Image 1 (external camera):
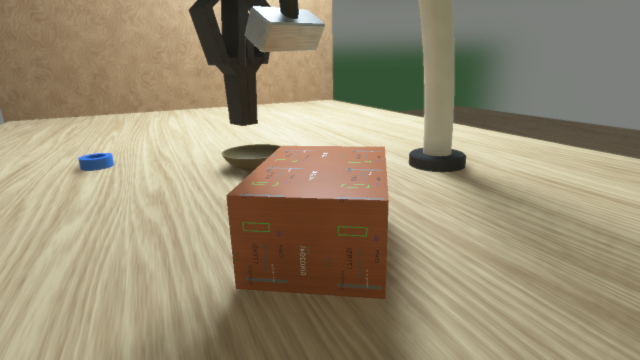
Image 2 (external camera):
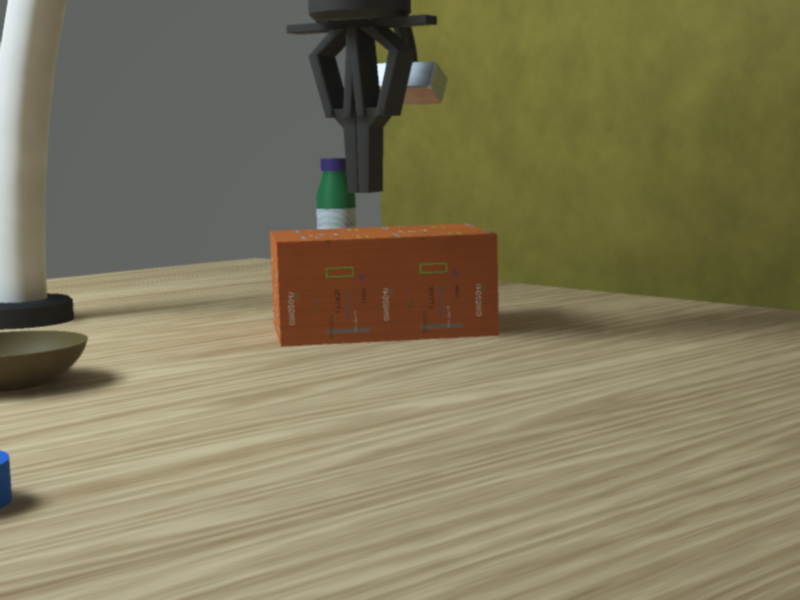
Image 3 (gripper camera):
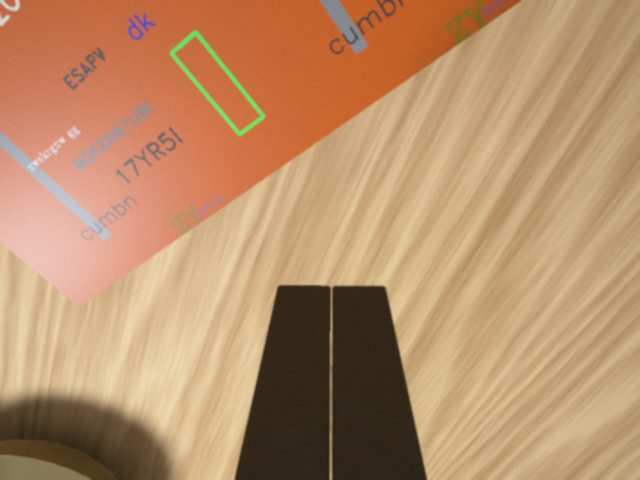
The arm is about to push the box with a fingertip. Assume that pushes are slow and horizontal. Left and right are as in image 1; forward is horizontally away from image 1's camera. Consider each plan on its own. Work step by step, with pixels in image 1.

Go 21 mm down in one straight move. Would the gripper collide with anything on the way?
Path of the gripper's tip: (243, 123) to (245, 145)
Height above the table: 113 mm to 92 mm
Nothing is in the way.
Answer: No

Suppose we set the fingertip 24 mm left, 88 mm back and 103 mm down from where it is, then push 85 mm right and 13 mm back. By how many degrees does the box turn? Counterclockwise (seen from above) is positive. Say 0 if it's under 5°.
Center of mass: (322, 206)
Path: (204, 268) to (308, 275)
Looking along the push, its line passes 73 mm right of the center of mass.
Pushing on the right turns it counterclockwise.
Answer: 37

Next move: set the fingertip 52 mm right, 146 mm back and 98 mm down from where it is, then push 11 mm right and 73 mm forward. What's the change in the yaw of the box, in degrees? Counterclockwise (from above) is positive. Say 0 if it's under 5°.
Center of mass: (322, 206)
Path: (292, 306) to (311, 252)
Looking along the push, its line passes 4 mm left of the center of mass.
That leaves almost no lever to turn it.
Answer: 0
